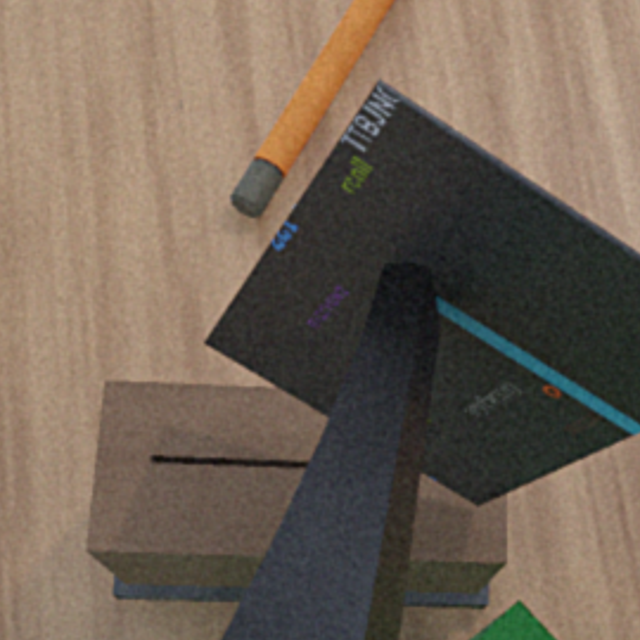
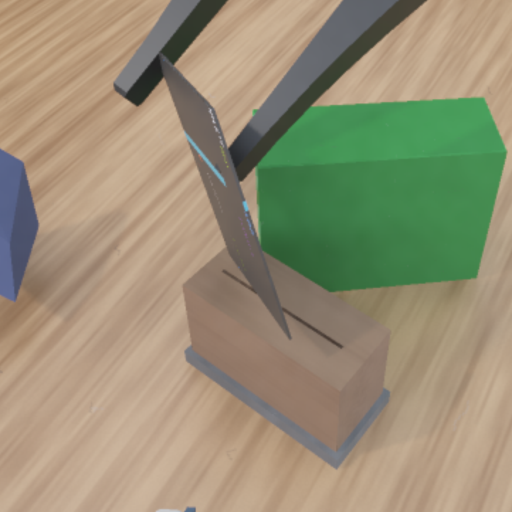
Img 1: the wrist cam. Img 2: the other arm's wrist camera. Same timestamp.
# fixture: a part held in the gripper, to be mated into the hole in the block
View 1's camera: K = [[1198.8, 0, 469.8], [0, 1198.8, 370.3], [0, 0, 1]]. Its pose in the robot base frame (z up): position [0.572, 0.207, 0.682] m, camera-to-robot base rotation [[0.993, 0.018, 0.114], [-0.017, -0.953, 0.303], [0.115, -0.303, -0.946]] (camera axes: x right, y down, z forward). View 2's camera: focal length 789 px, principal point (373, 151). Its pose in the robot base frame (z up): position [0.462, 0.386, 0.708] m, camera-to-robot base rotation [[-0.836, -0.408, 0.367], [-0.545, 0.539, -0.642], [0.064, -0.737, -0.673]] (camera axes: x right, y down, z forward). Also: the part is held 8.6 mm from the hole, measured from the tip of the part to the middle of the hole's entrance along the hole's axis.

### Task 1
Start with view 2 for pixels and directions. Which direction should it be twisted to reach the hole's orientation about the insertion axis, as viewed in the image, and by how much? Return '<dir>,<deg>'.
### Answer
counterclockwise,24.6
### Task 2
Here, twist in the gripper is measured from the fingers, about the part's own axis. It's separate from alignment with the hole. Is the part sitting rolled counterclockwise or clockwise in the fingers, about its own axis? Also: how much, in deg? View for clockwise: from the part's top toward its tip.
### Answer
24.4 degrees clockwise
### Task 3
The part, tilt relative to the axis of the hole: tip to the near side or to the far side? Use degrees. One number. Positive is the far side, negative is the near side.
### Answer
-11.2
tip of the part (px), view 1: (345, 425)
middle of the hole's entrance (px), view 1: (311, 465)
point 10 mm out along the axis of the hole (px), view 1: (311, 451)
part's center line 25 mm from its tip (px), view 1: (396, 384)
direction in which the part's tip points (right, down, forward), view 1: [-0.40, 0.28, 0.87]
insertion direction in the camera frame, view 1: [-0.11, 0.30, 0.95]
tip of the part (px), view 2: (258, 294)
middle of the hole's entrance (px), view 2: (280, 307)
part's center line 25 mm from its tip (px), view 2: (238, 238)
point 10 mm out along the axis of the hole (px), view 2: (280, 290)
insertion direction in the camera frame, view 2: [-0.06, 0.74, 0.67]
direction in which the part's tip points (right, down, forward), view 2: [0.18, 0.82, 0.54]
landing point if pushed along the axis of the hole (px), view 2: (259, 309)
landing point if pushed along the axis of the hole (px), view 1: (344, 438)
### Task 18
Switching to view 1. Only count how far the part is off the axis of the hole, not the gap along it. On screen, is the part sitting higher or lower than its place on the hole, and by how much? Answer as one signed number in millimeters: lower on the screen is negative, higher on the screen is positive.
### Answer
+4.9 mm
